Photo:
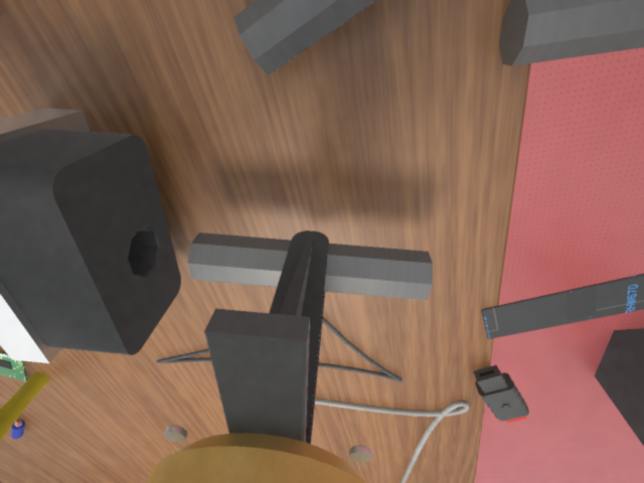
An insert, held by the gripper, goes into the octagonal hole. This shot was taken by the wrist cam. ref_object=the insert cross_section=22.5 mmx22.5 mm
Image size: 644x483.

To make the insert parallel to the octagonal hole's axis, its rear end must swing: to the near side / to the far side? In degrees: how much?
0°

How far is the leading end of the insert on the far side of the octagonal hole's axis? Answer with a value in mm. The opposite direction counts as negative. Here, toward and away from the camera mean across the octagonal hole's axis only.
0

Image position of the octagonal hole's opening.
(145, 252)

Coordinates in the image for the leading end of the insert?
(199, 256)

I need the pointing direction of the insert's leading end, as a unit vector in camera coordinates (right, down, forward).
[-1.00, -0.08, 0.04]

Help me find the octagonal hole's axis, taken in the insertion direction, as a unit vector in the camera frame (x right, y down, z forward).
[-1.00, -0.08, 0.04]

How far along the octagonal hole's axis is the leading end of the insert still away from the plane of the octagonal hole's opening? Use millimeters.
27 mm

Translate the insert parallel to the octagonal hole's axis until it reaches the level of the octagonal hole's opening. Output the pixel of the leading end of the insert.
(145, 252)

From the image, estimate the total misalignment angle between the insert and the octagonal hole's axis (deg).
0
